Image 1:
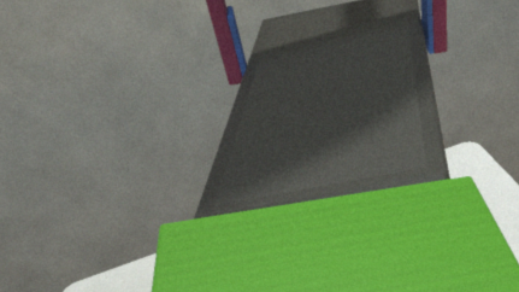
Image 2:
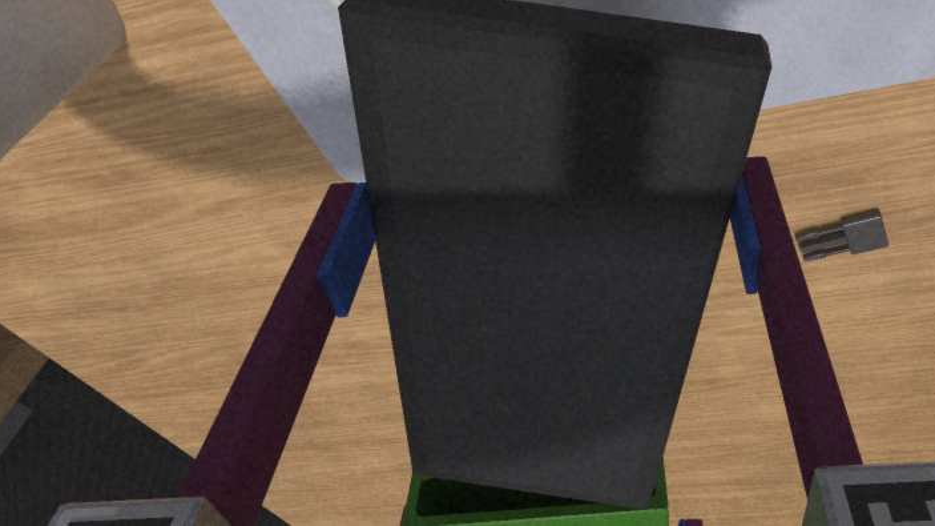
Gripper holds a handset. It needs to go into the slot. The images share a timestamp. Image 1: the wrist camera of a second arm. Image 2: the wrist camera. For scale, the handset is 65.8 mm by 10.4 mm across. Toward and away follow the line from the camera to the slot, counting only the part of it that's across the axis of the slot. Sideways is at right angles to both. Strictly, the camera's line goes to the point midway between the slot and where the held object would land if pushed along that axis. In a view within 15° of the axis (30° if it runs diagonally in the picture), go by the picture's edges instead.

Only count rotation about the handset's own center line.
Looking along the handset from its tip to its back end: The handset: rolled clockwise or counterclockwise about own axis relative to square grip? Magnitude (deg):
counterclockwise, 7°
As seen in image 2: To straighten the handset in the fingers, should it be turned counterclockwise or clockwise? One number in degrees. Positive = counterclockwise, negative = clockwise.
7
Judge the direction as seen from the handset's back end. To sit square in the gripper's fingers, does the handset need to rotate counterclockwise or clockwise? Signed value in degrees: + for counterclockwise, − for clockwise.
7
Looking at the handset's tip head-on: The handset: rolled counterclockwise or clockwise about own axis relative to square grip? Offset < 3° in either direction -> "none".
counterclockwise
